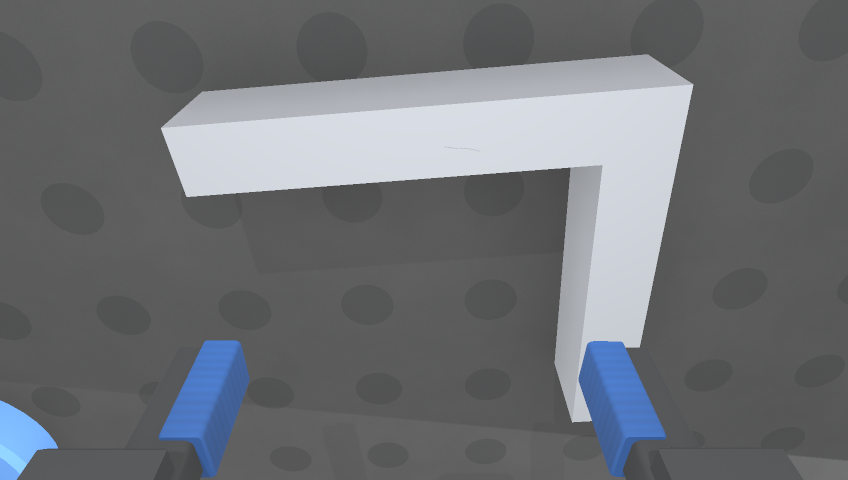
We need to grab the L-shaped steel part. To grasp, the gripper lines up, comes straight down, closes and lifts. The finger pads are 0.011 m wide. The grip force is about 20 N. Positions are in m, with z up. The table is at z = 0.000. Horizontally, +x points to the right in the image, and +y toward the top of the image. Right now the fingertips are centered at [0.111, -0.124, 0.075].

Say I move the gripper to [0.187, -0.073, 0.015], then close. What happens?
A finger hits the L-shaped steel part on the way in.

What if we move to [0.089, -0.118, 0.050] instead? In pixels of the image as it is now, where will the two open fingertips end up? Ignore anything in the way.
[187, 279] and [484, 280]

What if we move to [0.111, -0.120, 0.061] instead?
[257, 314] and [571, 314]
